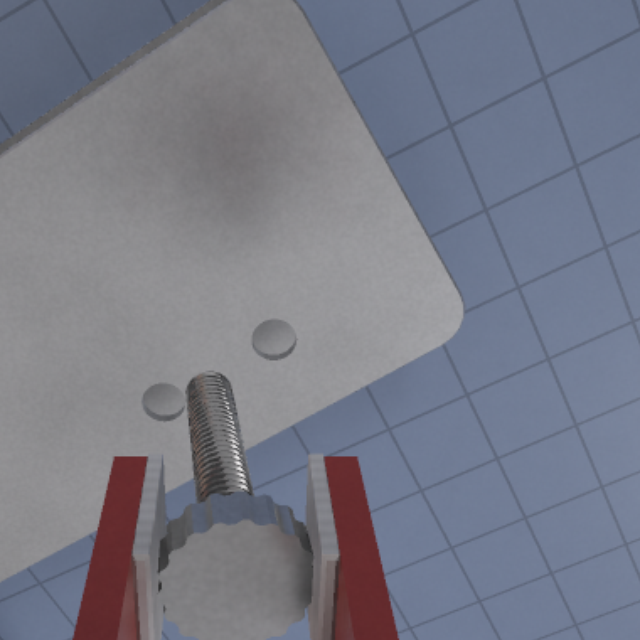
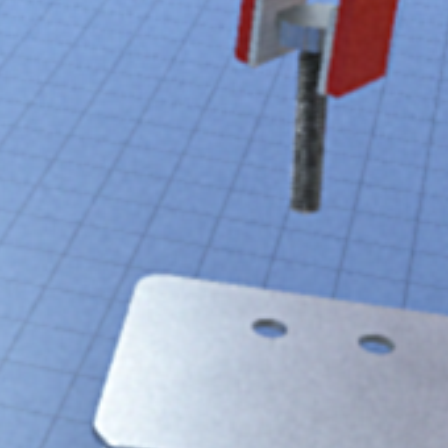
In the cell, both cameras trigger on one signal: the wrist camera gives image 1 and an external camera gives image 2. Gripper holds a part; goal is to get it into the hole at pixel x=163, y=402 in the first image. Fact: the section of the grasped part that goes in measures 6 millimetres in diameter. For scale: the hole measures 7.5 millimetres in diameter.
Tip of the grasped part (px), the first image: (208, 391)
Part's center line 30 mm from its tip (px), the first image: (231, 538)
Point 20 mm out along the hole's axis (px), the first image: (154, 466)
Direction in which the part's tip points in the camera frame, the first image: [-0.10, -0.44, 0.89]
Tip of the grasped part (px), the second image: (305, 208)
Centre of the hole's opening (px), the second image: (376, 344)
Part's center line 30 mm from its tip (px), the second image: (314, 54)
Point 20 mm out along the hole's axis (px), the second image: (393, 259)
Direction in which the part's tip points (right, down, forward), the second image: [0.03, 0.88, 0.48]
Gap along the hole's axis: 35.3 mm
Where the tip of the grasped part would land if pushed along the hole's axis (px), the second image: (280, 364)
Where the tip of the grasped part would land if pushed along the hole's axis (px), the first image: (214, 287)
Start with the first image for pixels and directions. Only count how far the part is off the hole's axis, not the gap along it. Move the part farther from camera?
Yes
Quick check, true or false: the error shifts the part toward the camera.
True
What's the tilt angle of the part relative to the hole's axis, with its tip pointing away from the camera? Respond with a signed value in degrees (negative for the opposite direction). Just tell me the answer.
0.8
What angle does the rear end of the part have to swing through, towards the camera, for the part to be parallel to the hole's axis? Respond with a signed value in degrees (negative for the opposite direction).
-0.8
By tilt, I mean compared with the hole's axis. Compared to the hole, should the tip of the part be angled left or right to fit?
Right.
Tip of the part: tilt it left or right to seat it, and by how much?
Right by 5.5°
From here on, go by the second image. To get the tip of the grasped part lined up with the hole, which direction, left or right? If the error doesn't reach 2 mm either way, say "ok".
Right
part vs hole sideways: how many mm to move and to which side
18.1 mm, right
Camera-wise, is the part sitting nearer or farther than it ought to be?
nearer
